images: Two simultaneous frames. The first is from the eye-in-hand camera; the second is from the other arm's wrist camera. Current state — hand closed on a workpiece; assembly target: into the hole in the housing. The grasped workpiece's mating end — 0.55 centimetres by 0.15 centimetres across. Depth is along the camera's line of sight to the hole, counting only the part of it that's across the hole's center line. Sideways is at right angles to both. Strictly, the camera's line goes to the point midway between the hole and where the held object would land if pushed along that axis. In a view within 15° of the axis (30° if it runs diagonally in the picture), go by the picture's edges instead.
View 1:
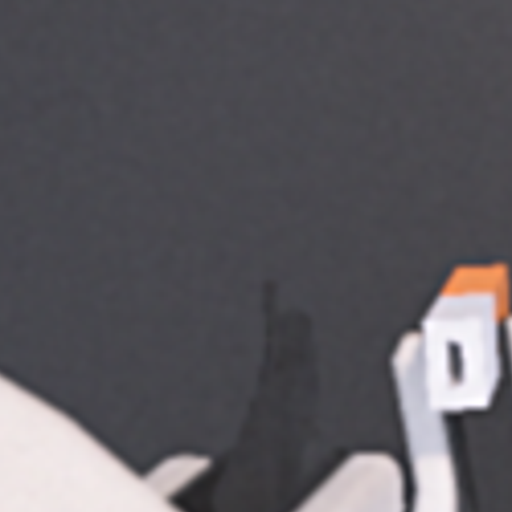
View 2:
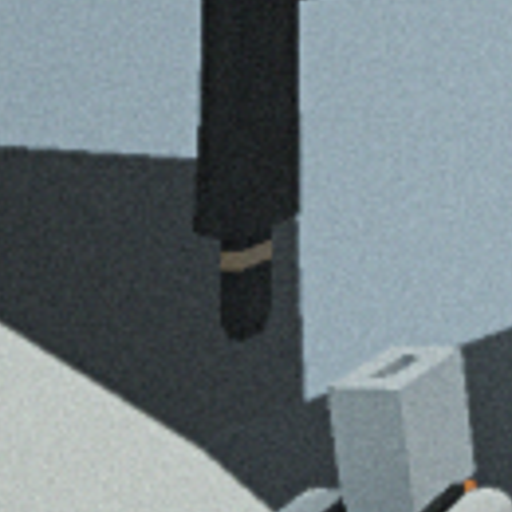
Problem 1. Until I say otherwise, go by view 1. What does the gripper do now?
Tilt the workpiece's rear end 9.6° to the left, pivoting on its leading end. Shift the workpiece 15.9 mm to the right and 4.1 mm toward the bottom of the picture. Then push it straight in.
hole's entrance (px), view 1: (455, 364)
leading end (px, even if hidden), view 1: (302, 335)
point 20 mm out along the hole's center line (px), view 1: (426, 424)
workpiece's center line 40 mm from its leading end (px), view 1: (269, 464)
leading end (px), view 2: (248, 335)
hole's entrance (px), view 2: (396, 366)
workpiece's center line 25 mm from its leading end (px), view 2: (251, 46)
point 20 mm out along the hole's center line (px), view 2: (366, 123)
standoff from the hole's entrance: 0.7 mm
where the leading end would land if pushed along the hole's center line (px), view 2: (249, 343)
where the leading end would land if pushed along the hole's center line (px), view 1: (303, 334)

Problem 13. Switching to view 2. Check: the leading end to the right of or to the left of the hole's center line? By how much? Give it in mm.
left, 10.7 mm

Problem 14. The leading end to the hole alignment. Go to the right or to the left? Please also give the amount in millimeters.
right, 10.7 mm

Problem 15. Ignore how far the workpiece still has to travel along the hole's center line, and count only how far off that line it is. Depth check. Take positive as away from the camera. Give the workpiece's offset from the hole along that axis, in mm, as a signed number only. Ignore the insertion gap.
+12.4

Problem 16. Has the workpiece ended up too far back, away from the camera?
Yes
